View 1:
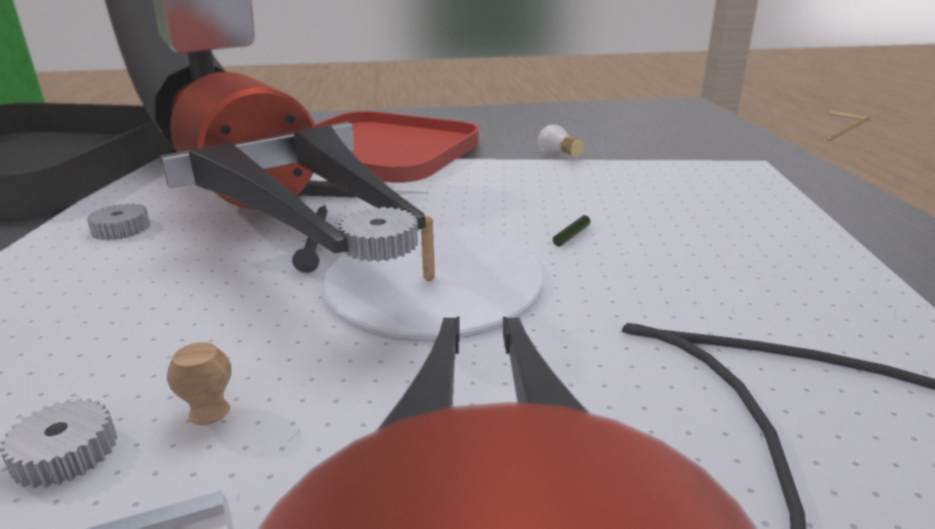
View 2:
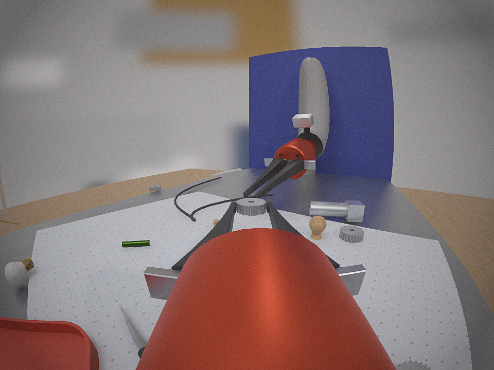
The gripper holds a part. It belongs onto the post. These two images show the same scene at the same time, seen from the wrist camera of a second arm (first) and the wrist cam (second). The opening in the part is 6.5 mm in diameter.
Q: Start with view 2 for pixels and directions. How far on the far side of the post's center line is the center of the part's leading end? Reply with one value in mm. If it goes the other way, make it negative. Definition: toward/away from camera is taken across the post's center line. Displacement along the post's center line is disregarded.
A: +15.5
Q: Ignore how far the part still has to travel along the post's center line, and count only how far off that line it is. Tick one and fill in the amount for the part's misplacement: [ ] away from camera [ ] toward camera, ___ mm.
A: Away from camera, 15.5 mm
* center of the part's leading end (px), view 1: (379, 244)
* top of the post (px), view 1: (426, 217)
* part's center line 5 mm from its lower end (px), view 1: (378, 232)
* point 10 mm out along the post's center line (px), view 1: (425, 195)
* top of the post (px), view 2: (216, 219)
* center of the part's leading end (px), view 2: (251, 210)
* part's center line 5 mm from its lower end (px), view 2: (251, 206)
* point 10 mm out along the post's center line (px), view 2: (215, 209)
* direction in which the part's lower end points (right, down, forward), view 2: [0.00, 0.98, 0.20]
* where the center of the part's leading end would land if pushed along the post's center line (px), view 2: (251, 213)
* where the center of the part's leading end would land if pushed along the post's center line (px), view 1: (380, 251)
